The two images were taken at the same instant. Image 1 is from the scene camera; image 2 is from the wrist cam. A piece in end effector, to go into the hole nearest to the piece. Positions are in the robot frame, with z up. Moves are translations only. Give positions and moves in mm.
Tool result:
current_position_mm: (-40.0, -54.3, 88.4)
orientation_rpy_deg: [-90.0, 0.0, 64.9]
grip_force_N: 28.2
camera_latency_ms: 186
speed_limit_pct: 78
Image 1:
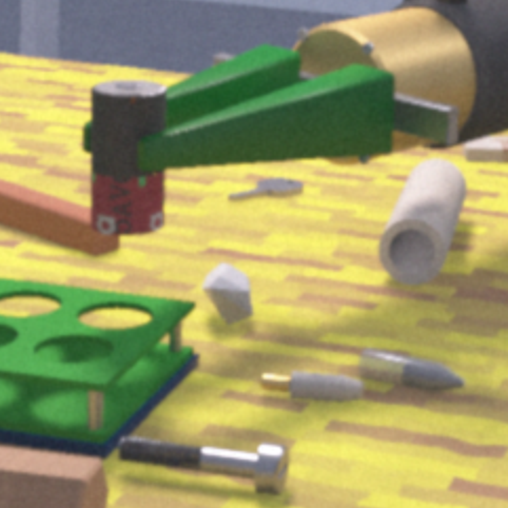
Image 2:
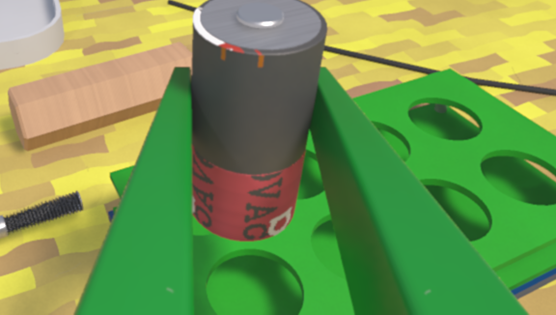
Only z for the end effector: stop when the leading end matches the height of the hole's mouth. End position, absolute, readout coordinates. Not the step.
(-40.0, -54.3, 54.3)

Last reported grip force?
28.2 N
